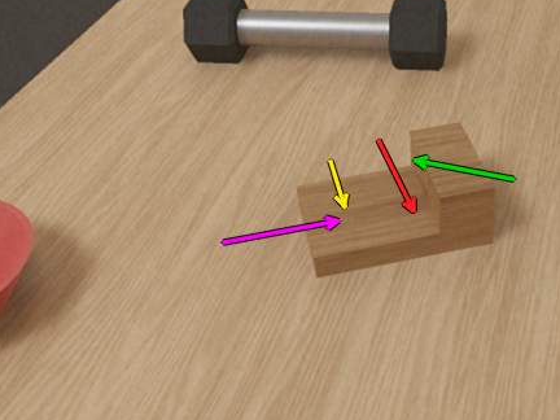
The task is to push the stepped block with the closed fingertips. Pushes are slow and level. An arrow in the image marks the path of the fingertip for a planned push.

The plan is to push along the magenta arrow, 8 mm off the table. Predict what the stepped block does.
It slides along with almost no turn.
